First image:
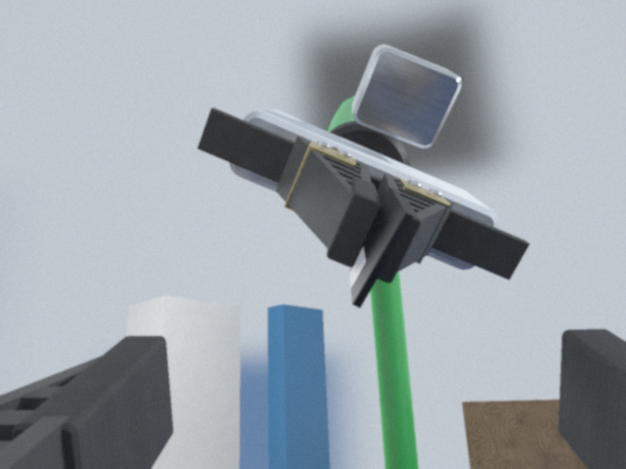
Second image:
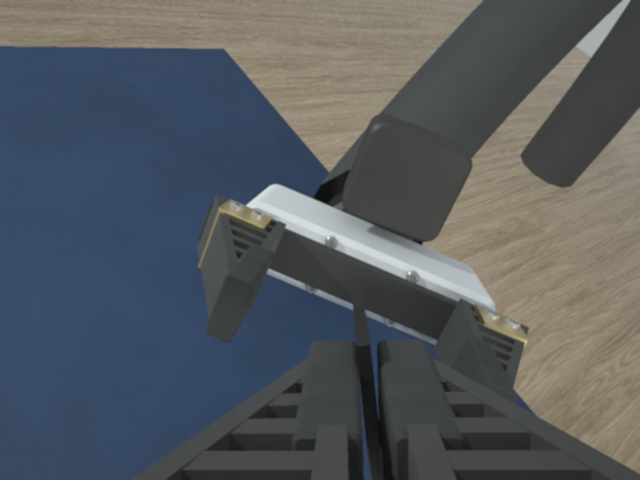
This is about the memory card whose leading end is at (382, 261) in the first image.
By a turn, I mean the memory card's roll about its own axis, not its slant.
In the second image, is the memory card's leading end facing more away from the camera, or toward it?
Away
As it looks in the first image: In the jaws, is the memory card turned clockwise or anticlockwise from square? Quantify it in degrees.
Clockwise, 4 degrees
